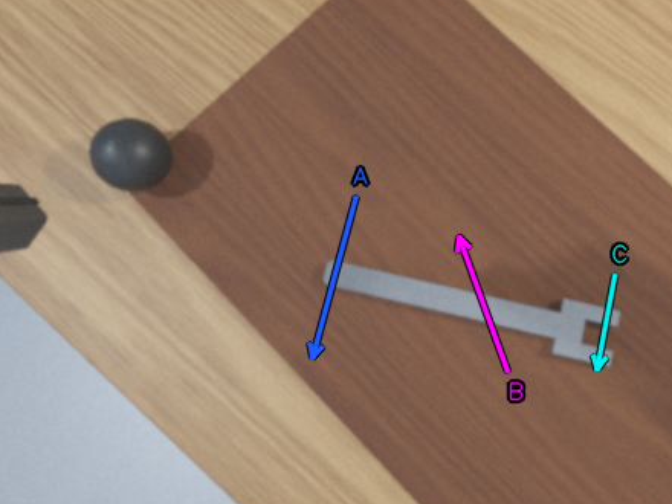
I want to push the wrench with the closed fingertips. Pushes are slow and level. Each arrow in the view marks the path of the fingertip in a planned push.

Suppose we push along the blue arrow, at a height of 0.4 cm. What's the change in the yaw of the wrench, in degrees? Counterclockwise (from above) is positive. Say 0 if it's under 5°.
28
